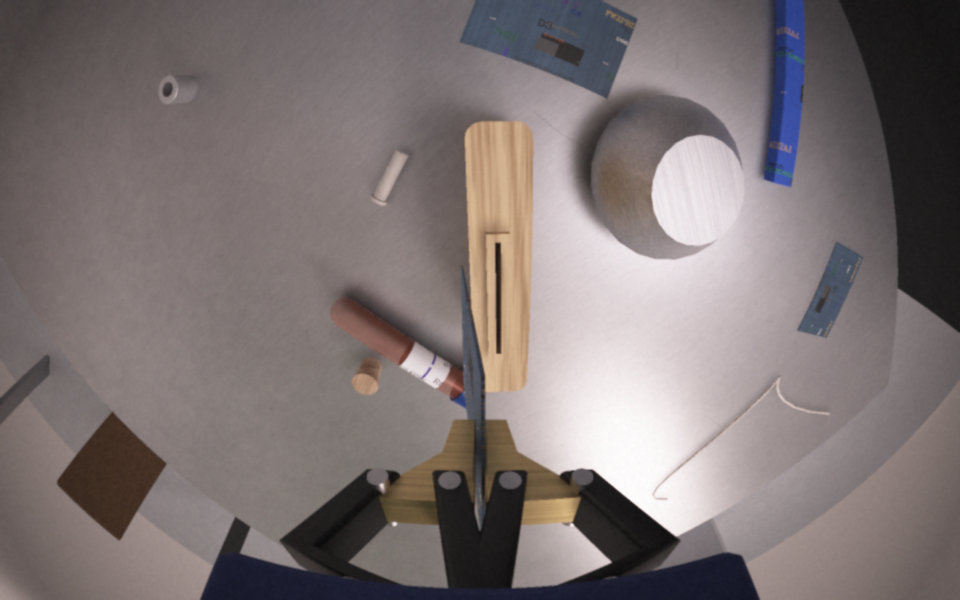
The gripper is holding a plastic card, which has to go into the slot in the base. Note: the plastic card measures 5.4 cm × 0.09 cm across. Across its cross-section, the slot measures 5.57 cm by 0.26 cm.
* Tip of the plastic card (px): (463, 328)
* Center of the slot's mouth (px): (498, 302)
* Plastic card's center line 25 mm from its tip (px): (466, 355)
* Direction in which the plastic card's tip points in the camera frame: [-0.09, -0.33, 0.94]
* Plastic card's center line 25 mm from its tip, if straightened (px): (460, 363)
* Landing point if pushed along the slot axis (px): (464, 312)
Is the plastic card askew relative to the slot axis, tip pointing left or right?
Left
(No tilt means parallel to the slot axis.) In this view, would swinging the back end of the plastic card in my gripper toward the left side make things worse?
No
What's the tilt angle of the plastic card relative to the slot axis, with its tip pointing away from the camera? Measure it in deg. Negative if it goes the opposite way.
7.7
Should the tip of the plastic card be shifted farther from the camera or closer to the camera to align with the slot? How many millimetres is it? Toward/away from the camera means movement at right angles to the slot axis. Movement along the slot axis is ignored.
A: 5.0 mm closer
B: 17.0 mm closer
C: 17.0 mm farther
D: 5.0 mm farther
A
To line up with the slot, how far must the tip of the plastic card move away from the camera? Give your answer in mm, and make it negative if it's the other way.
-5.0
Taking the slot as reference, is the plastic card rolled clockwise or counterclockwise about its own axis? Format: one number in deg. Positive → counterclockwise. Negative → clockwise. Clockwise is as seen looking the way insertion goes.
-1.6
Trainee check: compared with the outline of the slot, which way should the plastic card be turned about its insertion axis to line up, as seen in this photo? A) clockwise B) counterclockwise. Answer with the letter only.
B
